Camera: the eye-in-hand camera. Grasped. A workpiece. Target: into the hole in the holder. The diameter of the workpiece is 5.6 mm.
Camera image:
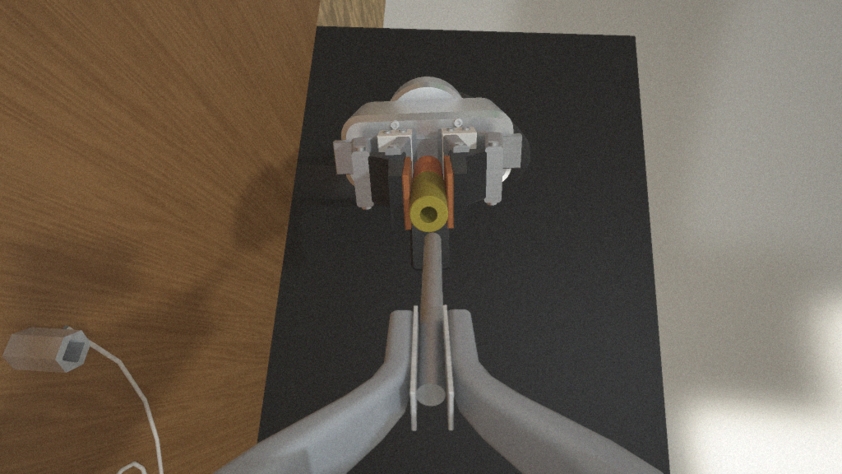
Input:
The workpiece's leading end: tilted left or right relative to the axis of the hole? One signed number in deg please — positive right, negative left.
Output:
1

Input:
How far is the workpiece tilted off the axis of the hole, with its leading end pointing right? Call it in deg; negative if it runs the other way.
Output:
1

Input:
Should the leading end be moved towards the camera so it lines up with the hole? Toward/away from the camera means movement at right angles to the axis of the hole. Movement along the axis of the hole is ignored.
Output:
yes

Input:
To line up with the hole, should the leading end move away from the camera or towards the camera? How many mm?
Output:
towards, 2.5 mm

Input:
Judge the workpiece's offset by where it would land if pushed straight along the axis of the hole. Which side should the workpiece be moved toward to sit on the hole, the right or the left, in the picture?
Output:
left

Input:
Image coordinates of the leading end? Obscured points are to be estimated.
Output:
(432, 240)

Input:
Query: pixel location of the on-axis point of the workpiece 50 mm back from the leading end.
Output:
(431, 333)

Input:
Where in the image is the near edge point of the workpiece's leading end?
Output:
(432, 232)

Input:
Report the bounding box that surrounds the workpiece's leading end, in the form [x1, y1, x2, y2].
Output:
[424, 232, 440, 247]

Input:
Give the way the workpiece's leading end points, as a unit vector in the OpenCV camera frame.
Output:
[0.03, -0.42, 0.91]

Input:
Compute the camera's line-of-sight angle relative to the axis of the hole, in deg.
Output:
21°

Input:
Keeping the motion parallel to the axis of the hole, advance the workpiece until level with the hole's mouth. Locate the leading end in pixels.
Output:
(431, 221)

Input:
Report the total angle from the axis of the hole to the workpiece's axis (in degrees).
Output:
1°
